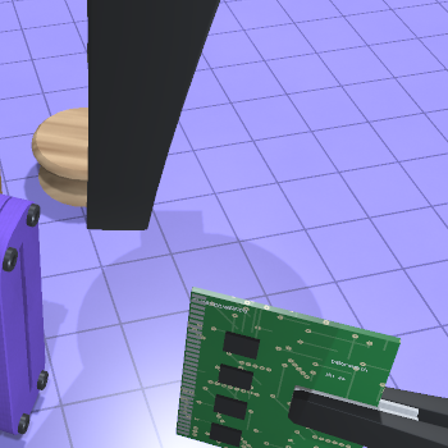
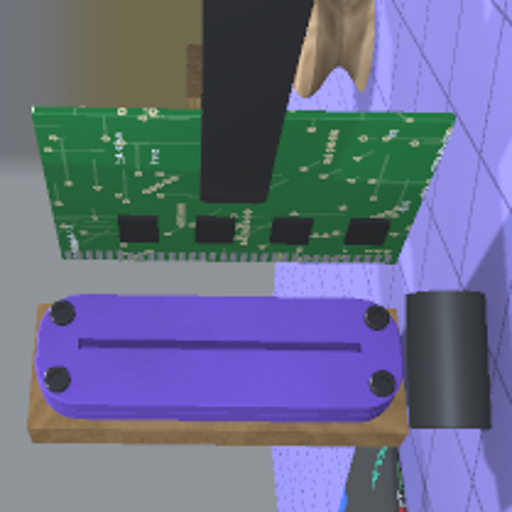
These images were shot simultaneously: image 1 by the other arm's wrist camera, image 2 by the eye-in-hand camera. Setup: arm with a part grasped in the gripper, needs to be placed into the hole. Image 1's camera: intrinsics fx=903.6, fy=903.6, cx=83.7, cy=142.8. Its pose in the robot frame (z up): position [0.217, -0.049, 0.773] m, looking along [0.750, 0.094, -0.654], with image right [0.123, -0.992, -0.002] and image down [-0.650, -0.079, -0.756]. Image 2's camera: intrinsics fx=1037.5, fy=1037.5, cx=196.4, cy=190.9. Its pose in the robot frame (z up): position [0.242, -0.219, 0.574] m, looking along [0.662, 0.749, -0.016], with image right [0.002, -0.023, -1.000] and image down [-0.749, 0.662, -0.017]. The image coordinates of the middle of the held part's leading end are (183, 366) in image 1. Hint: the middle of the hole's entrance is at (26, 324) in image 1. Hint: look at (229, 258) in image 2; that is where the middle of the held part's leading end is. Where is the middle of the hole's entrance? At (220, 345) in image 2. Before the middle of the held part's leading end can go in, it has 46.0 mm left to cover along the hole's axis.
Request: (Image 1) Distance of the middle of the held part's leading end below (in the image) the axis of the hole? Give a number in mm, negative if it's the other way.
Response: -0.1
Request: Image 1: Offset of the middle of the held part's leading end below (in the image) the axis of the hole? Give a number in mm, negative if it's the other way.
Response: -0.1
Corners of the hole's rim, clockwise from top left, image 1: (22, 242), (32, 387), (29, 394), (19, 249)
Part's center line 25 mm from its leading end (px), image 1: (274, 391)
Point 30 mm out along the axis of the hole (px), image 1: (127, 351)
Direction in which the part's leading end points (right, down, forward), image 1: [-0.95, -0.20, 0.25]
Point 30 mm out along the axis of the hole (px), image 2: (226, 292)
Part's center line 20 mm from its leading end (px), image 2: (234, 209)
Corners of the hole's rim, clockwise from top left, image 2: (79, 338), (359, 342), (360, 353), (79, 348)
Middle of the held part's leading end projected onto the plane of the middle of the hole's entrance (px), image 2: (219, 345)
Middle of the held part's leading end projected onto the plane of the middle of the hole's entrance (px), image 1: (26, 324)
